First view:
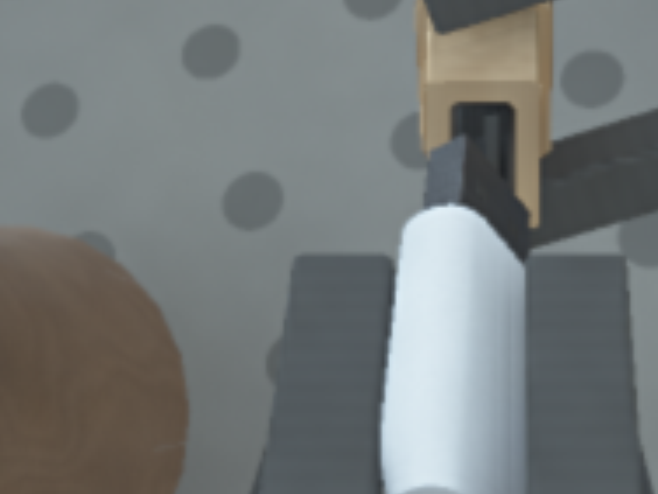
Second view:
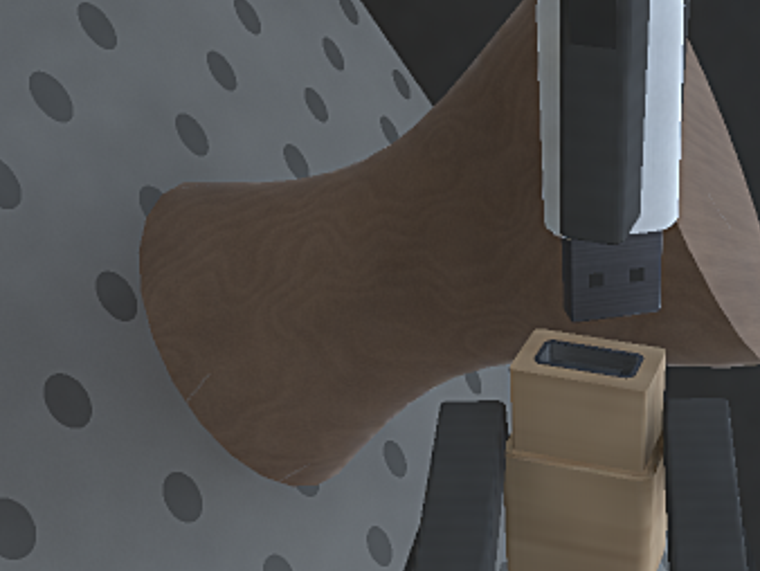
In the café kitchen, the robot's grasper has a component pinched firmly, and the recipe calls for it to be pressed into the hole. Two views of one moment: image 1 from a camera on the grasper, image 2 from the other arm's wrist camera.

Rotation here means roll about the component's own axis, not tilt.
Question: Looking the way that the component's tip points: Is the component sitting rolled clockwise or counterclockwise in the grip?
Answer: counterclockwise
